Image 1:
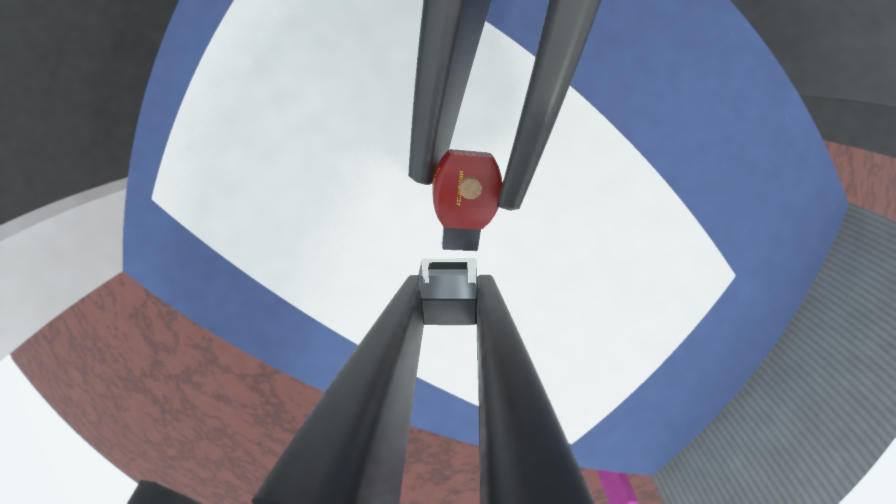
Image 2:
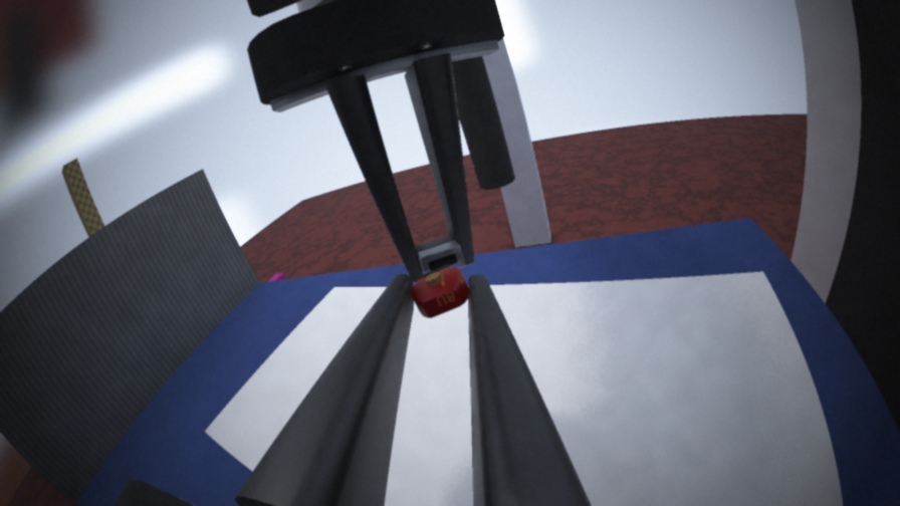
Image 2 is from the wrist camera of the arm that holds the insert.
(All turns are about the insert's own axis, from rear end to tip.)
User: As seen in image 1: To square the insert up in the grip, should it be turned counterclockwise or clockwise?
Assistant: clockwise

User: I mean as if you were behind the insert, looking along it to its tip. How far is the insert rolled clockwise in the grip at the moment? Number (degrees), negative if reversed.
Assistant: -22.4

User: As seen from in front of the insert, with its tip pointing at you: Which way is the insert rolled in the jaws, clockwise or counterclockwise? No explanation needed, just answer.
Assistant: clockwise

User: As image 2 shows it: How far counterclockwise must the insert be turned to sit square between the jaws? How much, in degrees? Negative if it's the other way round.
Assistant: -22.4
